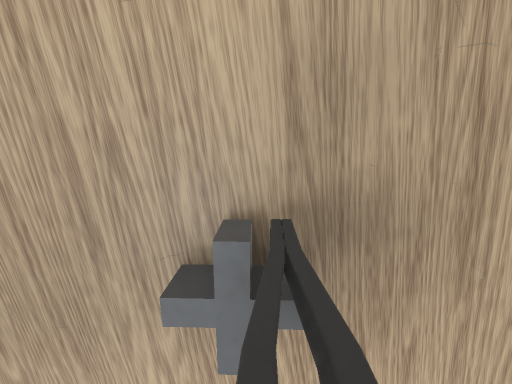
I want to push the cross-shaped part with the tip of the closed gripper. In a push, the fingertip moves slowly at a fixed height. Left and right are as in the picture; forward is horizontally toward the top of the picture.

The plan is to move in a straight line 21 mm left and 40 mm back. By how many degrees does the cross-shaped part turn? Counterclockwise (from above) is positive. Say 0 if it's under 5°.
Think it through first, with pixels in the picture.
The push goes from [280, 230] to [245, 287].
In the picture, it goes mostly down.
The center of mass is at [235, 293]. Projected to the push's height, it's at [235, 298].
The push's line passes through the center of mass.
Pushing down, through the center of mass, slides it with almost no turn.
Answer: 0

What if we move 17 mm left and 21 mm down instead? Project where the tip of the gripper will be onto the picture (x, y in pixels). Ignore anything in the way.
[253, 218]

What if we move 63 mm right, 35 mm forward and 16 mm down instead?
[376, 169]

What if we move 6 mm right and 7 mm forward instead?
[290, 220]

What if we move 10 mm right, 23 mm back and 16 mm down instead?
[290, 251]

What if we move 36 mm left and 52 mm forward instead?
[217, 142]
